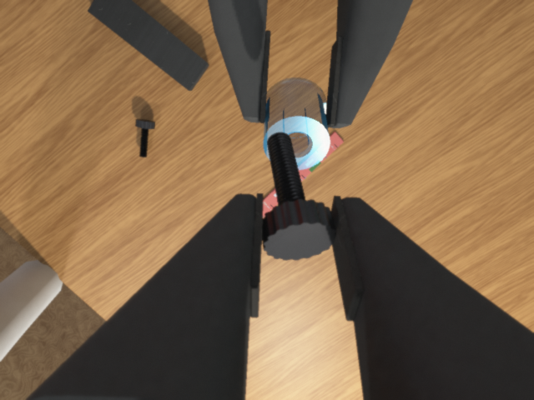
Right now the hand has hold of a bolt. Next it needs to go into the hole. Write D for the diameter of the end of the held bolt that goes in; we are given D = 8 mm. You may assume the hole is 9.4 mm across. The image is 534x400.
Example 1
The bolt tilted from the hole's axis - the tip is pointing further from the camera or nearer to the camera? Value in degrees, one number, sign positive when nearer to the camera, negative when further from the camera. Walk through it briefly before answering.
Tip at [278, 140]
30 mm back along its center line: [295, 218]
If it were straight, that would be at [278, 210]
The difference has a component of 10.0 px further from the camera
At about 2.5 px/mm, that's 10.0 / 2.5 = 4.0 mm
Its tail end leans asin(4.0 / 30) = 8° that way, so its tip points nearer to the camera
Answer: 8

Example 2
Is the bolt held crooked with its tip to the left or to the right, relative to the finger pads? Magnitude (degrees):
9 deg left

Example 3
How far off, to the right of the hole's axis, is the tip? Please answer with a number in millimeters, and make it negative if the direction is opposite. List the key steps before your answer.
Tip at [278, 140], hole at [296, 145]
Gap along the axis ≈ 9.9 mm
Pushed straight in, it lands at [278, 123]
Its miss has a component of 16.9 px to the left
Scale that way ≈ 2.85 px/mm
Offset = 16.9 / 2.85 = 5.9 mm
Answer: -5.9

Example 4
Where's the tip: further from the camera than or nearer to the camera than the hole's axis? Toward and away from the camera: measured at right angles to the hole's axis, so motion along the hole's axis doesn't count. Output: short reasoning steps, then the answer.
Tip at [278, 140], hole at [296, 145]
Gap along the axis ≈ 9.9 mm
Pushed straight in, it lands at [278, 123]
Its miss has a component of 22.7 px nearer to the camera
Scale that way ≈ 2.37 px/mm
Offset = 22.7 / 2.37 = 9.6 mm
Answer: Nearer
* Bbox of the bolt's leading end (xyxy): [266, 131, 290, 149]
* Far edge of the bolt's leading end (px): [279, 149]
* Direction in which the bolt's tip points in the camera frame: [-0.12, -0.80, 0.58]
